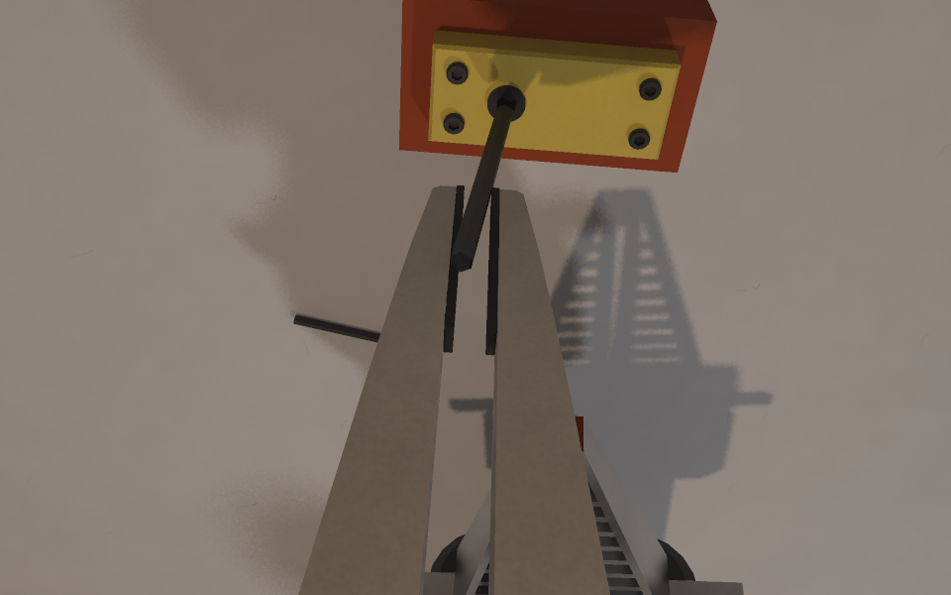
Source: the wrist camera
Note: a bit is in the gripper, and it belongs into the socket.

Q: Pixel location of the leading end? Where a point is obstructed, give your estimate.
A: (504, 112)
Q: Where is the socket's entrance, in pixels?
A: (506, 105)
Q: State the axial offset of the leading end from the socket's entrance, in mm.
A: 4 mm
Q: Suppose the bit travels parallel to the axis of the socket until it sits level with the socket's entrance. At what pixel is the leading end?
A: (504, 103)
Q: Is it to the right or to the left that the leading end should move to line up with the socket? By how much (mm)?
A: 0 mm
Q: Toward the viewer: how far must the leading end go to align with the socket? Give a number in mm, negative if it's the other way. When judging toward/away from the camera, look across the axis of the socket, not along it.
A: 0
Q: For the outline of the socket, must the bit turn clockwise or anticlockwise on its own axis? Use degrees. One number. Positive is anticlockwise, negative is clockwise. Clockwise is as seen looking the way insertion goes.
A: -1.3
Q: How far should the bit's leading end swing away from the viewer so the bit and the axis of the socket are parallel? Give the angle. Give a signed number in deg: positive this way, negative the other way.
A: -5.1
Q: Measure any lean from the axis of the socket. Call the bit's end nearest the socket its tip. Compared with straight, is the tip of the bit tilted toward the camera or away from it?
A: The tip is tilted 5.1° away from the camera.
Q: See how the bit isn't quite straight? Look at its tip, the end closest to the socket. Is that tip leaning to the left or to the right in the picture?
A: Right
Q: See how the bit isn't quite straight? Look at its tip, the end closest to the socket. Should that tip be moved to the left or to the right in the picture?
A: Left
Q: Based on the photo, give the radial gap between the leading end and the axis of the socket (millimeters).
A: 1 mm
